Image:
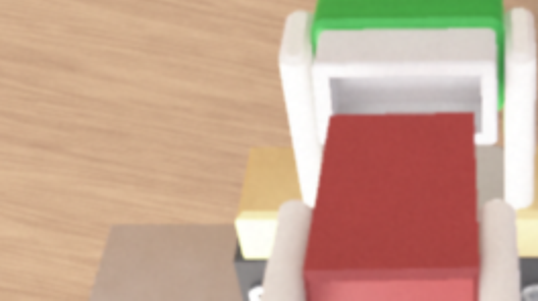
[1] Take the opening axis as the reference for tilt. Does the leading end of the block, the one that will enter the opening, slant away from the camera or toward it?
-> away
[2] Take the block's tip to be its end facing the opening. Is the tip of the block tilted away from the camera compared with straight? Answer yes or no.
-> yes
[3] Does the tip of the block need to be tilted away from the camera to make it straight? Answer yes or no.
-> no
